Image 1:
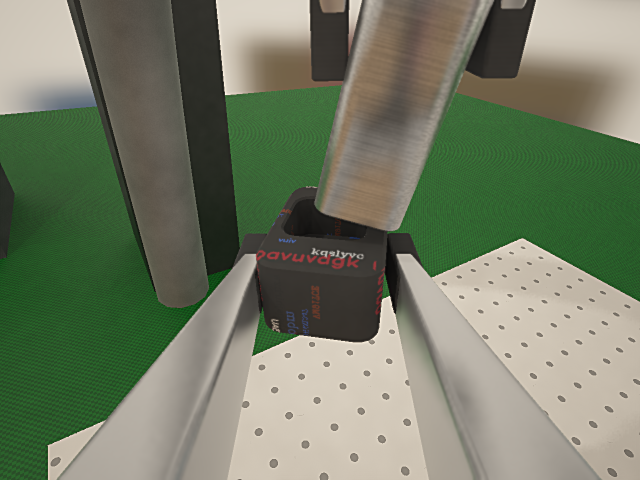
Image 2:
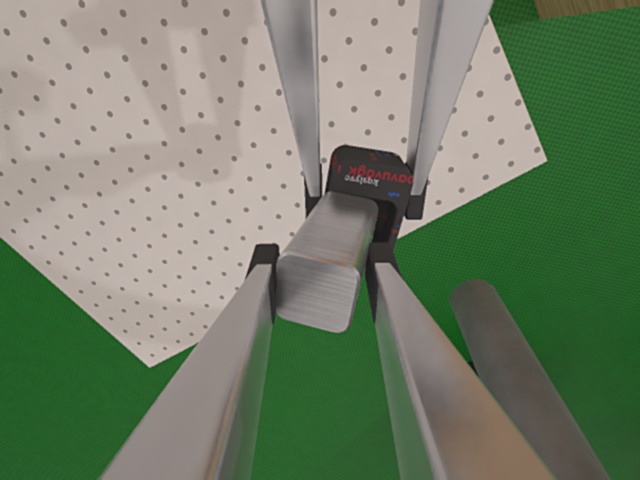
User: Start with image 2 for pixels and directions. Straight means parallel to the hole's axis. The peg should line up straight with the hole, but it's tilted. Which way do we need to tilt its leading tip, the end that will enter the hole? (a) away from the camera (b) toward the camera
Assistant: b
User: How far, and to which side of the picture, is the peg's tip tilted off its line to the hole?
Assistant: 12° to the right
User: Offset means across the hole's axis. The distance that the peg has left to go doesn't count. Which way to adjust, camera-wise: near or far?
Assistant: Far.
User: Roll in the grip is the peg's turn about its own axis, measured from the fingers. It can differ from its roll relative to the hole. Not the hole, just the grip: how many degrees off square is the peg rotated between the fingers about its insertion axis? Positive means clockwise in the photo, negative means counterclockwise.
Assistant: 8°
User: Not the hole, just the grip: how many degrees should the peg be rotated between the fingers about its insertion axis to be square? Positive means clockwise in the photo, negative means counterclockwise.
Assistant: -8°
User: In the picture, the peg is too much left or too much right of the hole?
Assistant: Too much left
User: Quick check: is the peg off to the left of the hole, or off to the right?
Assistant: It's off to the left.
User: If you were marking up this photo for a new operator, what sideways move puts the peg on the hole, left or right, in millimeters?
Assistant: Right, 9.0 mm
